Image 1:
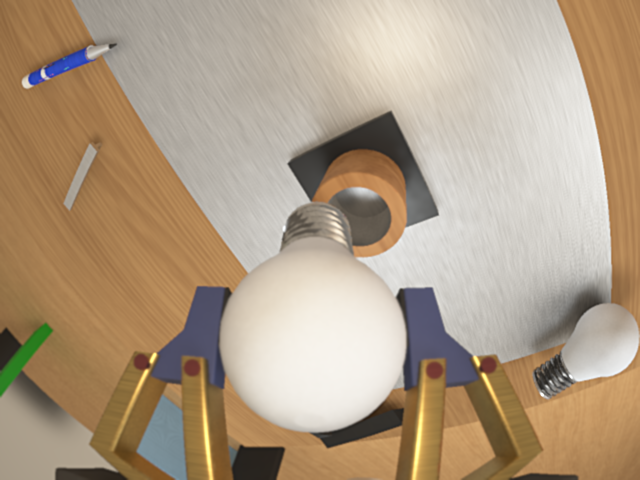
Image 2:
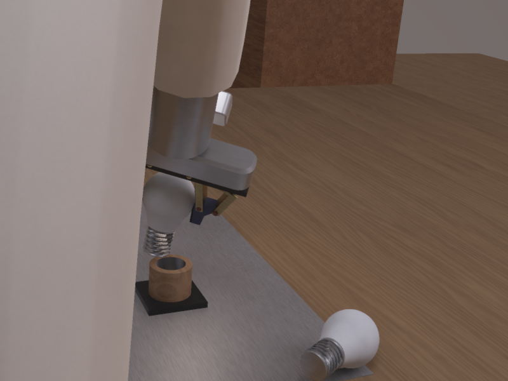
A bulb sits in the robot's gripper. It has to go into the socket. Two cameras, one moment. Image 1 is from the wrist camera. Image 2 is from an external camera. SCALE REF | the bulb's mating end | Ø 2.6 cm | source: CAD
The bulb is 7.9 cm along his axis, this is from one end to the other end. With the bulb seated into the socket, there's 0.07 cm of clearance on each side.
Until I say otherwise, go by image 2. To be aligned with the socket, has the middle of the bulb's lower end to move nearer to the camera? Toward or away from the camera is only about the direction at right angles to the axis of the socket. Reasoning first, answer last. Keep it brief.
Image 2: leading end at [155, 251], socket at [170, 263]
Image 1: leading end at [317, 230], socket at [357, 218]
Let g be the gap along the axis, d the offset away from image 2's camera, and s the offset to the right in image 2
s ≈ -14.1 mm
In image 2 it looks 11.0 mm out along the axis: 0.9 g + 0.44 d + 0.01 s = 11.0
In image 1 it looks 7.9 mm out along the axis: 0.49 g - 0.81 d - 0.31 s = 7.9
Solving: g = 11.2 mm, d = 2.4 mm
=> yes

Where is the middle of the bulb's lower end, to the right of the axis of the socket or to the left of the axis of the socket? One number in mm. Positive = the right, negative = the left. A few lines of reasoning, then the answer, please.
Leading end at [155, 251], socket at [170, 263]
Gap along the axis ≈ 11.1 mm
Pushed straight in, it lands at [155, 261]
Its miss has a component of 15.4 px to the left
Scale that way ≈ 1.09 px/mm
Offset = 15.4 / 1.09 = 14.1 mm
=> -14.1

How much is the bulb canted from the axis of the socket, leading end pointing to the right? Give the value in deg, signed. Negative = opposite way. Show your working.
Leading end at [155, 251]
50 mm back along its center line: [167, 202]
If it were straight, that would be at [157, 200]
The difference has a component of 10.4 px to the right
At about 1.13 px/mm, that's 10.4 / 1.13 = 9.2 mm
Its rear end leans asin(9.2 / 50) = 11° that way, so its leading end points to the left
=> -11

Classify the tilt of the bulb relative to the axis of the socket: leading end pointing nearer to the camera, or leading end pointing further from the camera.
further
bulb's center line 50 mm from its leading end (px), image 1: [313, 325]
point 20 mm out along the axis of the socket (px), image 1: [351, 245]
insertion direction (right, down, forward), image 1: [0.18, -0.54, 0.82]
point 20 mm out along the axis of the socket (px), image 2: [171, 243]
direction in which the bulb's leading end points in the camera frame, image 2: [-0.26, 0.90, 0.34]
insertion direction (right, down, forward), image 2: [-0.07, 0.94, 0.35]
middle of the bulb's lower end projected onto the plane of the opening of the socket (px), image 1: [322, 216]
